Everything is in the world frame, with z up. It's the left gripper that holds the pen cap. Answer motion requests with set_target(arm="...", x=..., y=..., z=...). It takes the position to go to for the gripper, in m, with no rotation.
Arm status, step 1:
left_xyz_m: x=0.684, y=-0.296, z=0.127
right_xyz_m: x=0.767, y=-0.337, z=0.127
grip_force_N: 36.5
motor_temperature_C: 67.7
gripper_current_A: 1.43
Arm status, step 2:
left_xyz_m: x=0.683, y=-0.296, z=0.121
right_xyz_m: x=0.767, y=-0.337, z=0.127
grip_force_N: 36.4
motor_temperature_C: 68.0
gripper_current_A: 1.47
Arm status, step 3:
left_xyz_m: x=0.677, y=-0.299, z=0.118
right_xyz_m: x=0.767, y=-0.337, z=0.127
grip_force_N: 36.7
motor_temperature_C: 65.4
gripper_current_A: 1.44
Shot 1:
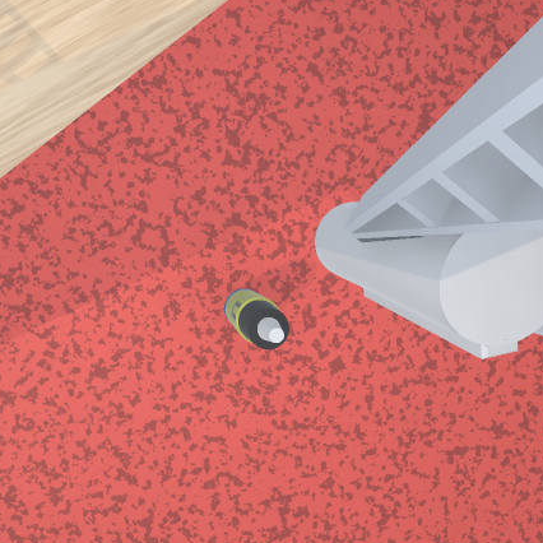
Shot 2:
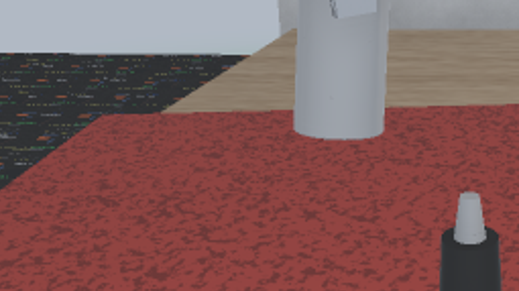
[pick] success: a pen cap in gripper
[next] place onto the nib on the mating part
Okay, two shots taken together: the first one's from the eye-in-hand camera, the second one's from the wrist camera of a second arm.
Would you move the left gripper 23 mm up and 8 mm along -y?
set_target(arm="left", x=0.677, y=-0.307, z=0.141)
